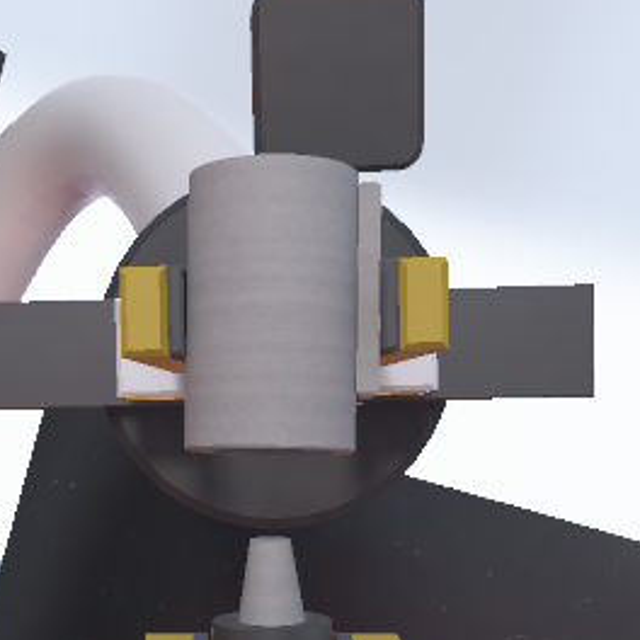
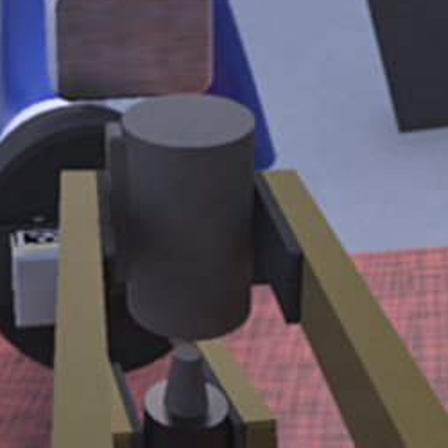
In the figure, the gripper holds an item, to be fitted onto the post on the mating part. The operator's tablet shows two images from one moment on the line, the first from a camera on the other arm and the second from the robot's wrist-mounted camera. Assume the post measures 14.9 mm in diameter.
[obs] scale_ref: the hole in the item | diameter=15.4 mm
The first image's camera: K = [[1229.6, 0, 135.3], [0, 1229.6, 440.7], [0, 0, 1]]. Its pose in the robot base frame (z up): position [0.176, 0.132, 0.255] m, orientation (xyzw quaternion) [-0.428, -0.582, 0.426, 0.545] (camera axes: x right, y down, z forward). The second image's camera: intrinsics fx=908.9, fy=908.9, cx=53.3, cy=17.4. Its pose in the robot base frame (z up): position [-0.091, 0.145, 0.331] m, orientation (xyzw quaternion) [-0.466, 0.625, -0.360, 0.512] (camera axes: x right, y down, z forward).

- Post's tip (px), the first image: (270, 539)

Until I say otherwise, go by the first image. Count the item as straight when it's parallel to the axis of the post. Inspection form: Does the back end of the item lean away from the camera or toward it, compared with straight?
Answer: The back end leans 5° away from the camera.

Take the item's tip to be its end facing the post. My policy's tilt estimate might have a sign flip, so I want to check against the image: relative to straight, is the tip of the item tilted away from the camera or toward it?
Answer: The tip is tilted toward the camera.

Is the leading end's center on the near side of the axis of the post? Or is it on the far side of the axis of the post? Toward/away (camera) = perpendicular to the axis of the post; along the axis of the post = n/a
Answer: Far side

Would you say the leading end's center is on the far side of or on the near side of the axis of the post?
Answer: Far side
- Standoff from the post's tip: 9.7 mm

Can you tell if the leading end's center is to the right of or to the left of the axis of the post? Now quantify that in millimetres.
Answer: Right, 0.1 mm
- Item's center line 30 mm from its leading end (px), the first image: (272, 189)
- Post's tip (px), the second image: (186, 352)
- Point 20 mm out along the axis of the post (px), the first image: (266, 359)
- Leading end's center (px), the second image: (188, 303)
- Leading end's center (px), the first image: (269, 452)

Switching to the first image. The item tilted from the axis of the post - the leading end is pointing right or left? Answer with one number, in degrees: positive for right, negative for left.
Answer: -2
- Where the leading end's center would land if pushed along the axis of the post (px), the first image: (270, 537)
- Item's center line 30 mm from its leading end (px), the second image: (187, 126)
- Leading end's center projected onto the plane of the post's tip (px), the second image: (187, 358)
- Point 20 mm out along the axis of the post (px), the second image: (189, 237)
